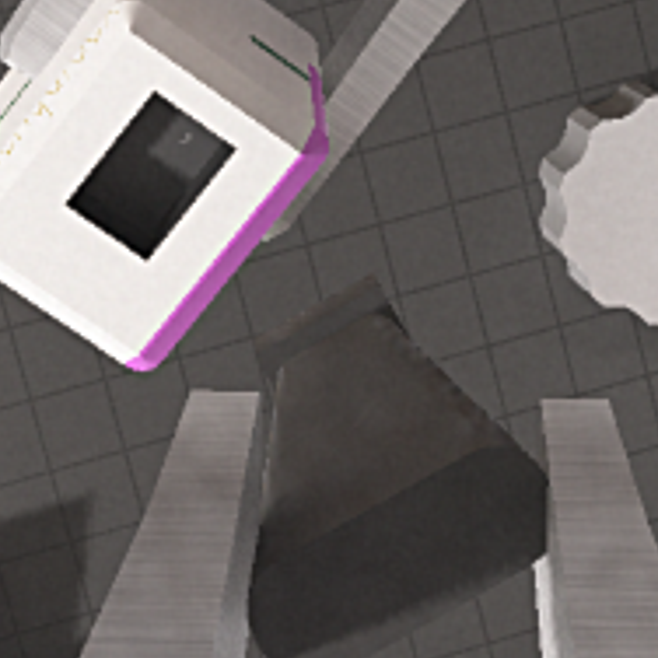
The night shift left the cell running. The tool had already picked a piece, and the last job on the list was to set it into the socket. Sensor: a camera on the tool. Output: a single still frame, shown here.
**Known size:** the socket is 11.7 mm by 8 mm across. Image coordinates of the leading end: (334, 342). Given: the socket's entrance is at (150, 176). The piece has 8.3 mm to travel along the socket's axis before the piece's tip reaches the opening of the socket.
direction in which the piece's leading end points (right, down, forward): [-0.08, -0.04, 1.00]
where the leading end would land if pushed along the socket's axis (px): (329, 300)
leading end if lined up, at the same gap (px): (148, 215)
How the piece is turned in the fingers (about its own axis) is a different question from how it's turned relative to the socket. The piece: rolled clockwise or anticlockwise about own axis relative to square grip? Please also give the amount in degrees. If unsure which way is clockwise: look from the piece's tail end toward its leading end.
30° anticlockwise
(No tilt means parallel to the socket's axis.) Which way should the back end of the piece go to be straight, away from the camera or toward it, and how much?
Away from the camera, 16 degrees.
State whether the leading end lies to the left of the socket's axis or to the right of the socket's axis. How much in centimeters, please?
1.36 cm right
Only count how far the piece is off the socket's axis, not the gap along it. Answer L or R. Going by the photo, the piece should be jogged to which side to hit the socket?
L
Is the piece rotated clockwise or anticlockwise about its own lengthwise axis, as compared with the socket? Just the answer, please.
clockwise
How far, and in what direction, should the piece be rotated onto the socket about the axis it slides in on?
24 degrees counterclockwise
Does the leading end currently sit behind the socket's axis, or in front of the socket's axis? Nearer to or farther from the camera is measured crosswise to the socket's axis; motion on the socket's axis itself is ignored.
behind
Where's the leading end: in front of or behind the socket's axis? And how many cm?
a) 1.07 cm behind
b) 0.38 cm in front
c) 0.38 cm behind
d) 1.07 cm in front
a
